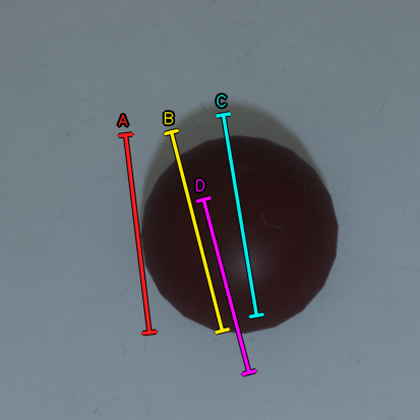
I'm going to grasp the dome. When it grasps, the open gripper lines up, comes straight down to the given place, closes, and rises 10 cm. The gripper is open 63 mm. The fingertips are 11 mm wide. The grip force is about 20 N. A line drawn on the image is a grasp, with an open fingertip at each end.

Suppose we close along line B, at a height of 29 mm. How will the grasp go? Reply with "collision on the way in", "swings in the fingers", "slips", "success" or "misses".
slips
